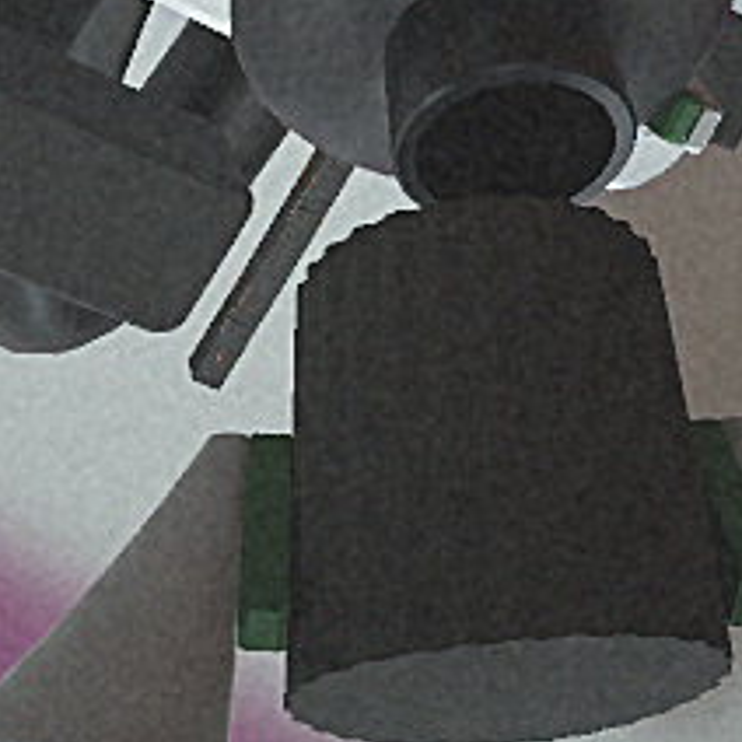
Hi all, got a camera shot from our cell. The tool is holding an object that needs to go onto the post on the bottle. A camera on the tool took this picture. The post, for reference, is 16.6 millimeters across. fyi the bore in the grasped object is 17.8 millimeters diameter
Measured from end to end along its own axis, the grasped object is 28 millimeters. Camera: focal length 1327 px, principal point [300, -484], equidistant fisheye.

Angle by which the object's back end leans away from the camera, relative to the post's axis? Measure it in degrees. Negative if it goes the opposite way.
4
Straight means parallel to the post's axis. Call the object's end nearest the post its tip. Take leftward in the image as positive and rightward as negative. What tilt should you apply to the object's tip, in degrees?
2°
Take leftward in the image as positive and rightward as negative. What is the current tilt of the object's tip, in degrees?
-2°
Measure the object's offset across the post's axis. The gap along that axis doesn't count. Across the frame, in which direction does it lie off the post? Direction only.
left
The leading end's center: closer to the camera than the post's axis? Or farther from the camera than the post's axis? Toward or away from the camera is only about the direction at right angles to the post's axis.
Farther
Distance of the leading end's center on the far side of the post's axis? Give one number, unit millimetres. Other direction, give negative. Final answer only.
3.5
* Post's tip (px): [516, 153]
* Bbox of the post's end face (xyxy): [392, 65, 637, 230]
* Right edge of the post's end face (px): [638, 129]
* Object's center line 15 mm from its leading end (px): [495, 504]
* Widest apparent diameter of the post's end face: 248 px
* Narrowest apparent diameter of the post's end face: 160 px
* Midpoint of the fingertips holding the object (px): [486, 455]
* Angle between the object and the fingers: 23 deg
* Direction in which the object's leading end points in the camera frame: [0.02, -0.40, 0.92]
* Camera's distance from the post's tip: 9.2 cm
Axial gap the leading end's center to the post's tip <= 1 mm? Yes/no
No
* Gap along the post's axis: 9.2 mm
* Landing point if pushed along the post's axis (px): [463, 195]
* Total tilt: 4 deg
